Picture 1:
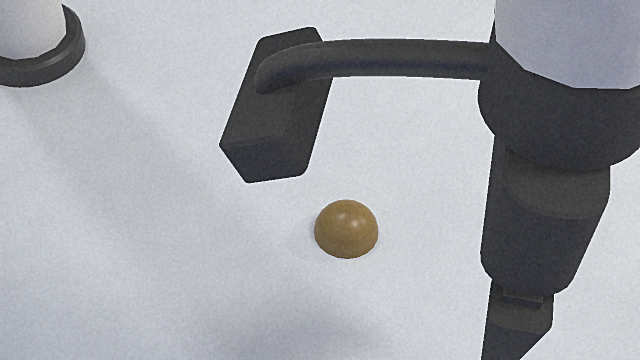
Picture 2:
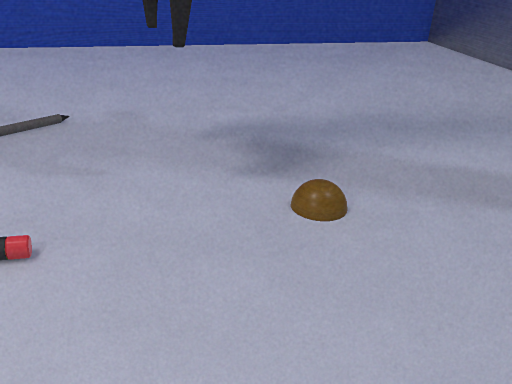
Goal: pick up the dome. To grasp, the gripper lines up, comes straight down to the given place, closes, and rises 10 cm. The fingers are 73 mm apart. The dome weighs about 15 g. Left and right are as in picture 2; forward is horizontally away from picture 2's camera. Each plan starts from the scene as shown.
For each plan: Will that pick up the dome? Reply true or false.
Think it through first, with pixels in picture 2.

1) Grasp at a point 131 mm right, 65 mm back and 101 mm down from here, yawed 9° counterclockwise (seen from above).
Open fingertips: (291, 173) and (348, 210)
Their height above the table: 15 mm
Way in: clear.
The fingers overlap it by 8 mm from their tips.
They meet a corner or a slope.
That's too steep for friction to hold.
Answer: false

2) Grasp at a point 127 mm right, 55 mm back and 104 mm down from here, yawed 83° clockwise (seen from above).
Open fingertips: (274, 196) and (345, 180)
Their height above the table: 12 mm
Way in: clear.
The fingers overlap it by 10 mm from their tips.
They meet a corner or a slope.
That's too steep for friction to hold.
Answer: false
